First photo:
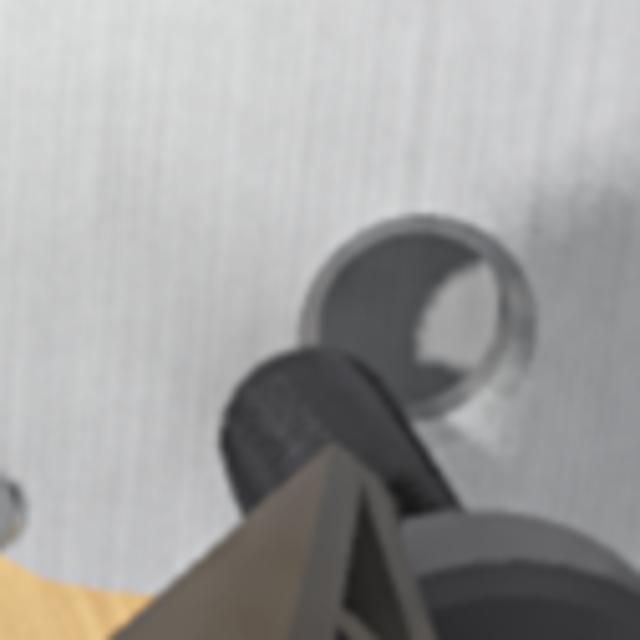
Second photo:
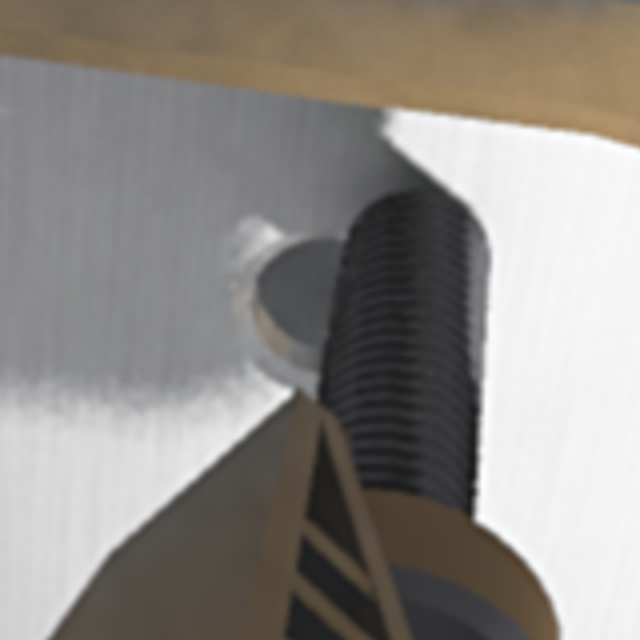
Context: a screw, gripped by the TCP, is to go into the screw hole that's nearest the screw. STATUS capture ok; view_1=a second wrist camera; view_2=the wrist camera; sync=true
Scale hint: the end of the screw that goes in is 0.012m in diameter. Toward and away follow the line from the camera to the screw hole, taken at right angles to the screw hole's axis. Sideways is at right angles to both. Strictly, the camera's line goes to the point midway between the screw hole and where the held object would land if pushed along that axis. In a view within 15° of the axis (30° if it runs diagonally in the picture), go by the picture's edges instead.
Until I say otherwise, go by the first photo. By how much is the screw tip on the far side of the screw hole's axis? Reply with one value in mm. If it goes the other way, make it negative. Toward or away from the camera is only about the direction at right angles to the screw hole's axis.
2
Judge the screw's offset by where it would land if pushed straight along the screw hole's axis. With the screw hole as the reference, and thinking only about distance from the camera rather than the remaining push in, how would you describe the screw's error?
Further from the camera than the target
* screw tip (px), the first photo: x=307, y=432
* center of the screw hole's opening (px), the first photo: x=417, y=334
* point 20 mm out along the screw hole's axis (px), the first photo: x=480, y=425
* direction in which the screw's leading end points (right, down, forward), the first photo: [-0.12, -0.37, 0.92]
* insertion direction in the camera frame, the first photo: [-0.12, -0.37, 0.92]
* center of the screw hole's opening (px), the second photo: x=326, y=316
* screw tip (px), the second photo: x=416, y=253
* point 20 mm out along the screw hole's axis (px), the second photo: x=302, y=447
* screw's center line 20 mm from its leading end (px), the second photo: x=401, y=384
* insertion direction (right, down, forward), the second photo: [0.12, -0.58, 0.81]
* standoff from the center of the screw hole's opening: 0 mm
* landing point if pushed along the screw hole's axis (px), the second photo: x=416, y=252
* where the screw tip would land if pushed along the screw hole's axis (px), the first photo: x=307, y=431
